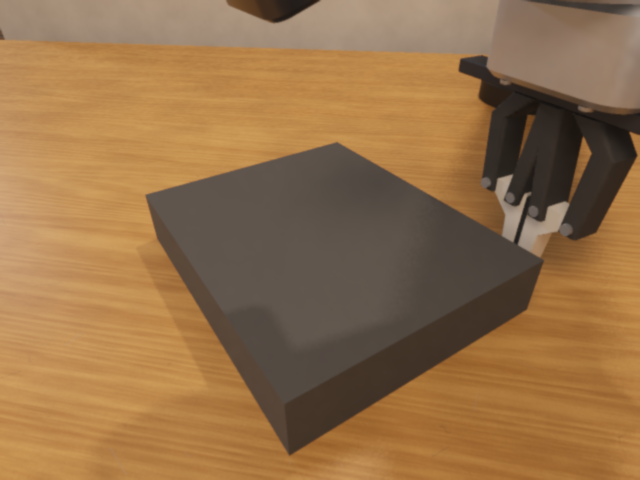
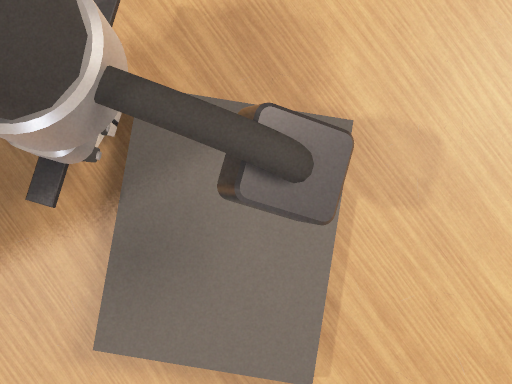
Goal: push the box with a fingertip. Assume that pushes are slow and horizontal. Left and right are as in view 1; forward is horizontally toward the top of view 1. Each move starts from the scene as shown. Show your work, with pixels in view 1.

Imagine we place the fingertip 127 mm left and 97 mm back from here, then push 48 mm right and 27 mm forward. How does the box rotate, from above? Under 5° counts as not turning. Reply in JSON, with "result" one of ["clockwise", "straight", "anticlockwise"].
Center of mass: (321, 247)
Path: (191, 476) to (354, 392)
Looking along the push, its line passes 69 mm right of the center of mass.
Pushing on the right turns it counterclockwise.
Answer: {"result": "anticlockwise"}

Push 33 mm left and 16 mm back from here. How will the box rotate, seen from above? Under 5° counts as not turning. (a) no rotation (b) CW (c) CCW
Center of mass: (321, 247)
Path: (517, 259) to (453, 282)
Looking along the push, its line passes 41 mm left of the center of mass.
Pushing on the left turns it clockwise.
Answer: b

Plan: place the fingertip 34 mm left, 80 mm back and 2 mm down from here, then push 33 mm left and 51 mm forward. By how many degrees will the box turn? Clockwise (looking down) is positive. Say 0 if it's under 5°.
Center of mass: (321, 247)
Path: (499, 419) to (378, 308)
Looking along the push, its line passes 2 mm right of the center of mass.
That leaves almost no lever to turn it.
Answer: 0
